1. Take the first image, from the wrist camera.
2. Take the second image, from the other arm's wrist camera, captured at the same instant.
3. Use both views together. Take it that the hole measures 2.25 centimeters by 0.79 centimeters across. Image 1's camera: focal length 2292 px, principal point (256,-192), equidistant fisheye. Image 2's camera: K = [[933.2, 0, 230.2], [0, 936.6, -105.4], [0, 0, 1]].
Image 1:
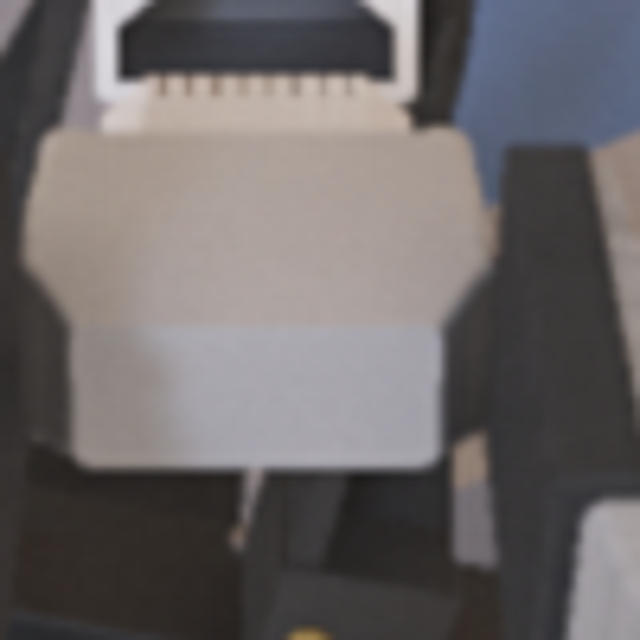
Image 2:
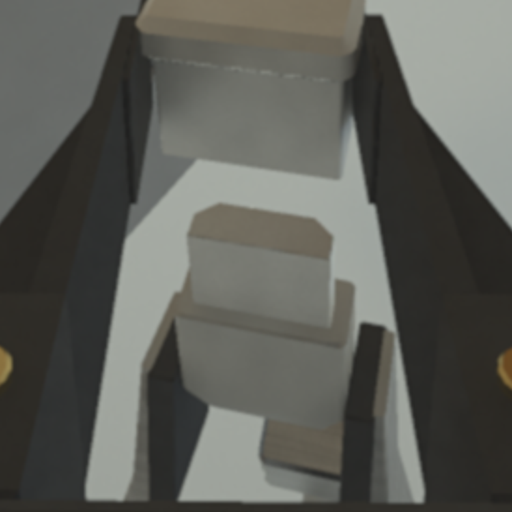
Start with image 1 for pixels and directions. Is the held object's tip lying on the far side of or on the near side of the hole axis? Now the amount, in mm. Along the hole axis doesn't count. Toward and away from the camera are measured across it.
0.0 mm
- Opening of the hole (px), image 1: (256,38)
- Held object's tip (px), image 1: (256,122)
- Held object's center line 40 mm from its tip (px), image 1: (256,387)
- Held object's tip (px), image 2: (262,227)
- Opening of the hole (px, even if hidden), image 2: (257,139)
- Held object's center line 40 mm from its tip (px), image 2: (269,388)
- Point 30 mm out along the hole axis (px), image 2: (264,280)
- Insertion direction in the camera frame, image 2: [-0.05, -0.87, -0.49]
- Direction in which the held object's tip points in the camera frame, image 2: [-0.05, -0.87, -0.49]
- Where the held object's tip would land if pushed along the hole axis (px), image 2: (257,139)
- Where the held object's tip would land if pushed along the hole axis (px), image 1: (256,38)
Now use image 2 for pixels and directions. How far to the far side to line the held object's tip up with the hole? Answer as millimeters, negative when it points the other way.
0.0
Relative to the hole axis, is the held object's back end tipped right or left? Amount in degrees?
0.0°
